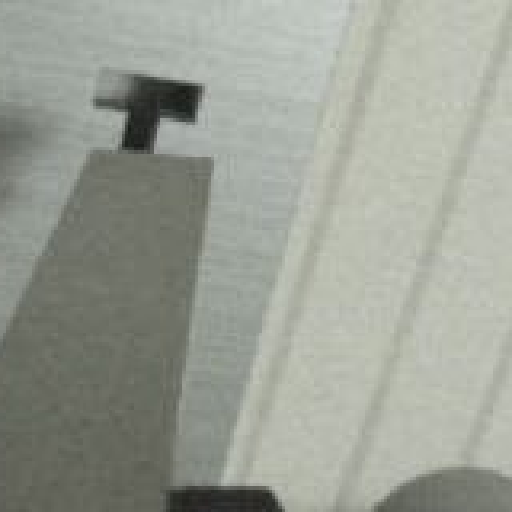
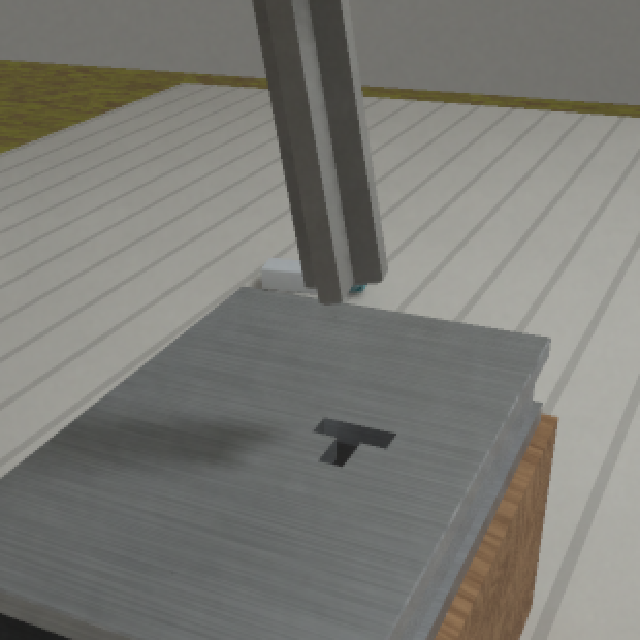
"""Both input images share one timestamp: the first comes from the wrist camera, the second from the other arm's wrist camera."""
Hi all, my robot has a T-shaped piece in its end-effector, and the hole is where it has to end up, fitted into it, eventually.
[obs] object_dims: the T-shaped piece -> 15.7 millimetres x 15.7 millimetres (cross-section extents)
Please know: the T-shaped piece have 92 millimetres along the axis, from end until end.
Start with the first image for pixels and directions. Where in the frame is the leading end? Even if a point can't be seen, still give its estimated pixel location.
(150, 207)

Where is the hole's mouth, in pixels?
(141, 125)

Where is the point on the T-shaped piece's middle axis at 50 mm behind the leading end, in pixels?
(95, 406)

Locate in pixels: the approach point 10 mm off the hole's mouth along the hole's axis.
(146, 147)

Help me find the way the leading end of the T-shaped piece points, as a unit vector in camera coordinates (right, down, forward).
[0.20, -0.29, 0.94]

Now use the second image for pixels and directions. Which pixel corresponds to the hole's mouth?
(345, 444)

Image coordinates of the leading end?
(341, 291)

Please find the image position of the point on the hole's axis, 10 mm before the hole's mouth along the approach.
(346, 402)

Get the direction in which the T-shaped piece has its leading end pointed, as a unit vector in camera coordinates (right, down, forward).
[0.20, 0.90, 0.39]

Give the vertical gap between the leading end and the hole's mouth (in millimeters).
34.2 mm

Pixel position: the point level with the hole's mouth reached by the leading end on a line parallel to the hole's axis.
(338, 441)

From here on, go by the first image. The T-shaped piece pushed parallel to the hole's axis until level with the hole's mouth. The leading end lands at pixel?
(131, 121)

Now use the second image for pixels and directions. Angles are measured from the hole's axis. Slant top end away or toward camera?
toward

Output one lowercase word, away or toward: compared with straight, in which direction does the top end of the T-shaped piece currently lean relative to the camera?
away

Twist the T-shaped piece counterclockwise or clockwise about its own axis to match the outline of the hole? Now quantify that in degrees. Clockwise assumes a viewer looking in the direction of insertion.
Clockwise, 9°

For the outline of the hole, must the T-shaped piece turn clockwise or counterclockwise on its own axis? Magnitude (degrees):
Clockwise, 9°

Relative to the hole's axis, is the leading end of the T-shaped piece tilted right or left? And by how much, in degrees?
Right, 10°

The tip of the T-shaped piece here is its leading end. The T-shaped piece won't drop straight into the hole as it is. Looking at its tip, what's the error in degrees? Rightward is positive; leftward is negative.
+10°
